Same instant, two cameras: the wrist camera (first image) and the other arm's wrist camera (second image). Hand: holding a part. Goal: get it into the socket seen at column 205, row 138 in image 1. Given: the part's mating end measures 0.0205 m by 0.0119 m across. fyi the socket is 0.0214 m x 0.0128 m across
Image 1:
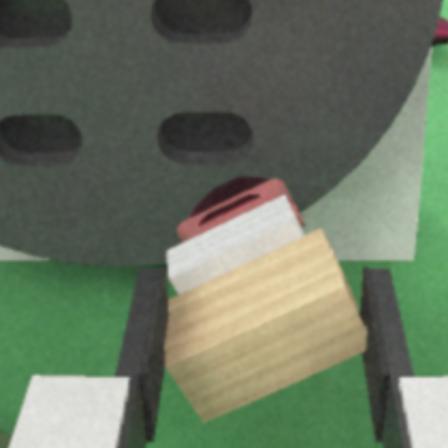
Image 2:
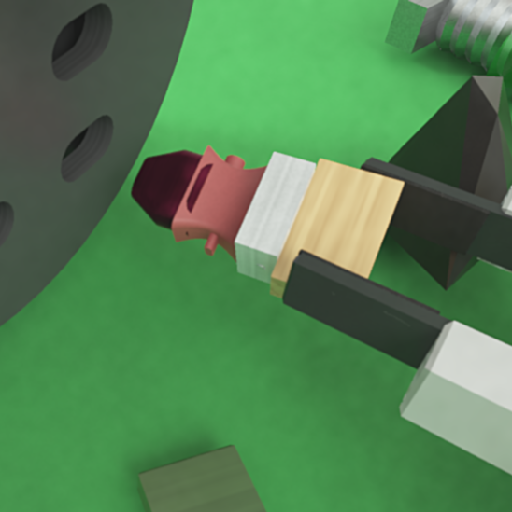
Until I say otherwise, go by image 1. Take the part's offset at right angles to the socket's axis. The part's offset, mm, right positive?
7.2 mm
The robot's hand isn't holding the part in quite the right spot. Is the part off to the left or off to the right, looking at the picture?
It's off to the right.
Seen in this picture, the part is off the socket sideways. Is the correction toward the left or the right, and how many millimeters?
Toward the left, 7.2 mm
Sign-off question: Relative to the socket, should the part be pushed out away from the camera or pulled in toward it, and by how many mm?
In toward the camera, 7.2 mm
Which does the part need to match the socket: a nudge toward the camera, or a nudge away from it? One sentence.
It needs a nudge toward the camera.
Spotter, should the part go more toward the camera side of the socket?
Yes
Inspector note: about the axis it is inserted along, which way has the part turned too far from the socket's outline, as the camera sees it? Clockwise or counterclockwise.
counterclockwise
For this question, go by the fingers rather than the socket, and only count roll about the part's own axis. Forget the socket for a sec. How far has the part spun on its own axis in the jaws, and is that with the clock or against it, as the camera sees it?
25 degrees against the clock
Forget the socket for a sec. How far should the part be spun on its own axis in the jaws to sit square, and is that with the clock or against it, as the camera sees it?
25 degrees with the clock
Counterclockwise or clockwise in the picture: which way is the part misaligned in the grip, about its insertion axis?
counterclockwise
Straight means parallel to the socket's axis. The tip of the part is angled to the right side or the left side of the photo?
It is angled to the left side.
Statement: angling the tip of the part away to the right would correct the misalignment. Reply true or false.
true
